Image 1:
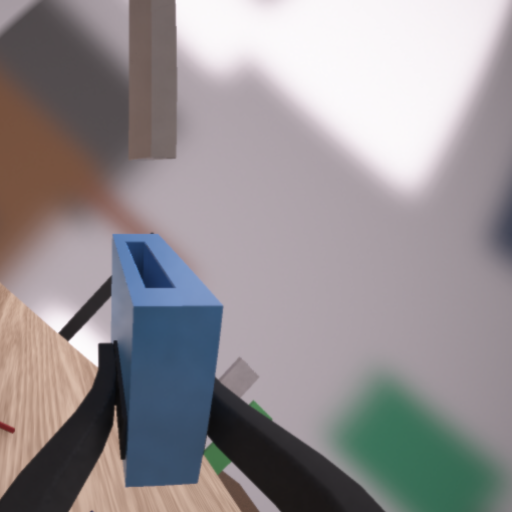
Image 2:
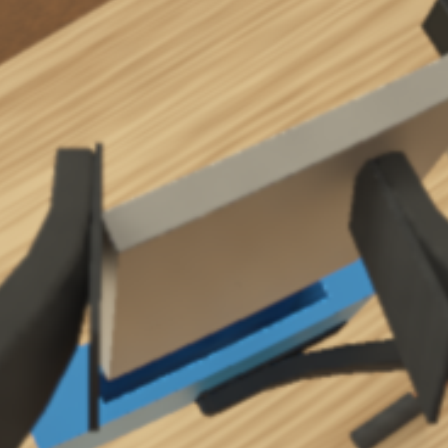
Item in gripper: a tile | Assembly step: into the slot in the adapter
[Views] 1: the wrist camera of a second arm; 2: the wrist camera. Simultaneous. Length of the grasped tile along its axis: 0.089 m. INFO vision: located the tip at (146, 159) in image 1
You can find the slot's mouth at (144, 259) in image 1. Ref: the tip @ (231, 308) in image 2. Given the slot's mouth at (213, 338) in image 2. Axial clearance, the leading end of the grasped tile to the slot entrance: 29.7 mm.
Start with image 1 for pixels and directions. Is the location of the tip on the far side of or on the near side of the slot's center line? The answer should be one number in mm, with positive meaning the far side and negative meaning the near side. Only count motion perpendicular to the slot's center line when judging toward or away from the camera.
-0.3

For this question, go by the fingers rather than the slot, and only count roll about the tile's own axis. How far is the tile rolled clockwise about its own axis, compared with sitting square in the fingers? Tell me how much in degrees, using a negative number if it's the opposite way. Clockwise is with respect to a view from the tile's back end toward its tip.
-26

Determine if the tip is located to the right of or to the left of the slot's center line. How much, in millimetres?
Left, 0.1 mm

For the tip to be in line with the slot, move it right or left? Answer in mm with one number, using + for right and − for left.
0.1

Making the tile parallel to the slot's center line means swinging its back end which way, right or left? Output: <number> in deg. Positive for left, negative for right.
0
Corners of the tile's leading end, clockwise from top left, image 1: (128, 160), (151, 157), (176, 158), (144, 160)
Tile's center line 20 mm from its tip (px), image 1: (147, 91)
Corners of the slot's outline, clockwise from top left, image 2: (91, 378), (316, 272), (329, 296), (104, 404)
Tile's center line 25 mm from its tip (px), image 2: (248, 276)
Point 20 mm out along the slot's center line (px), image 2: (223, 319)
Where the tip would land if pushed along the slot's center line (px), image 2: (214, 338)
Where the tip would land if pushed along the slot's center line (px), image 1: (144, 259)
